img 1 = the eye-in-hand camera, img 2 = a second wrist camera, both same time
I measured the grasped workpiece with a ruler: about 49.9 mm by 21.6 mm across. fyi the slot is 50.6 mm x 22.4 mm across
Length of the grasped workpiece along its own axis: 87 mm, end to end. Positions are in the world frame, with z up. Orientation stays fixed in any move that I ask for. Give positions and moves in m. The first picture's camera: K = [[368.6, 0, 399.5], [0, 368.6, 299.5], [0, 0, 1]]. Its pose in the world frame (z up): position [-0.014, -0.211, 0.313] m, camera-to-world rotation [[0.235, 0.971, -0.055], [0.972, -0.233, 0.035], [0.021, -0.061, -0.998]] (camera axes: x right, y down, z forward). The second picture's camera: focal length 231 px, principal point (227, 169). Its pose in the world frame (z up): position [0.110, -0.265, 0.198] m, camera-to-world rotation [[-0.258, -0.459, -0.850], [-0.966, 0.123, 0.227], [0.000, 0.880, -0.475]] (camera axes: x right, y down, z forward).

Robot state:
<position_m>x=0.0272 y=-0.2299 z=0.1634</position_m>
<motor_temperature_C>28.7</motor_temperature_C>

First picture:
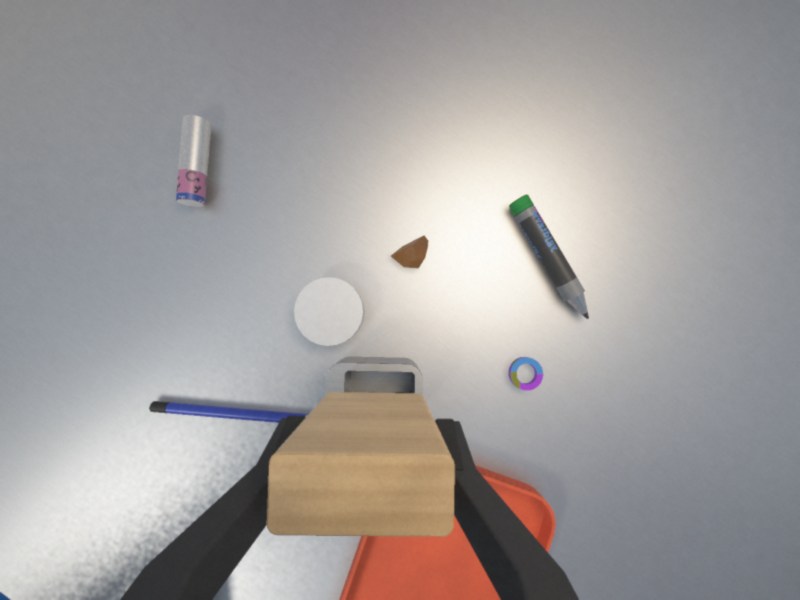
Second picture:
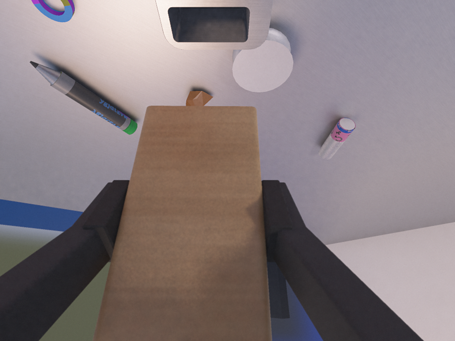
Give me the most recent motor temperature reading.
28.7 C
